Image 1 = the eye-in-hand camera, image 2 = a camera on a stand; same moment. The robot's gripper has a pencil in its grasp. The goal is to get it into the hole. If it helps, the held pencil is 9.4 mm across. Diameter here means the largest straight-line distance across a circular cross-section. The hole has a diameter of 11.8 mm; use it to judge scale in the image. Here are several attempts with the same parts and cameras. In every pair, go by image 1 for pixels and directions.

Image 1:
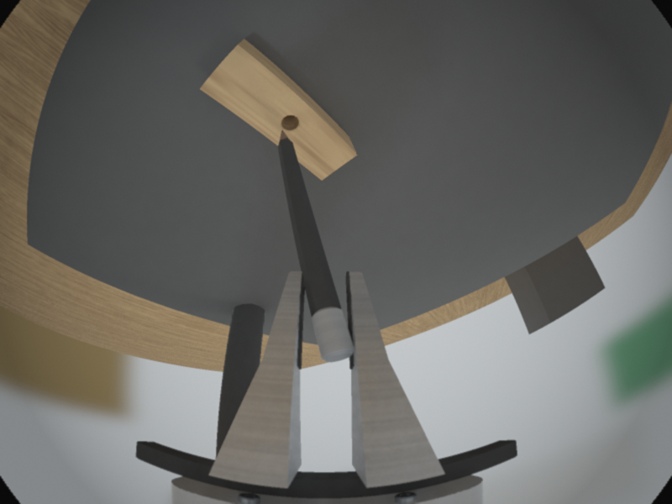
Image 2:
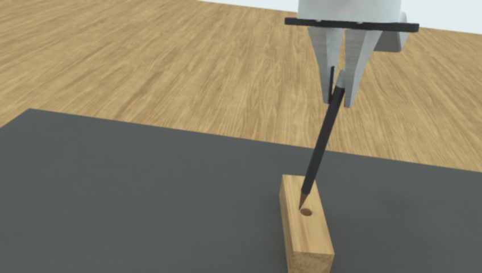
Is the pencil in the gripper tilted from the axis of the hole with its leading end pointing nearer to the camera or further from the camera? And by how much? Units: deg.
Further, 5 deg
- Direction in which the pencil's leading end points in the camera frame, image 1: [-0.25, -0.76, 0.60]
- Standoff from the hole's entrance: 1.0 mm

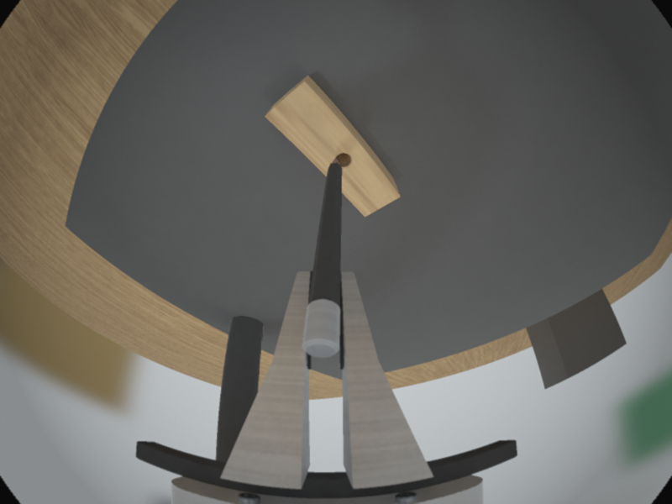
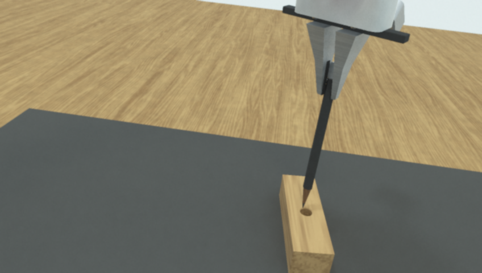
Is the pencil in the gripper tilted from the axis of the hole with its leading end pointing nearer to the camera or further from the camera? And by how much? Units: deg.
Further, 9 deg
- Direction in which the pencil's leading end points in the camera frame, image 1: [0.03, -0.64, 0.77]
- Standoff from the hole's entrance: 0.4 mm
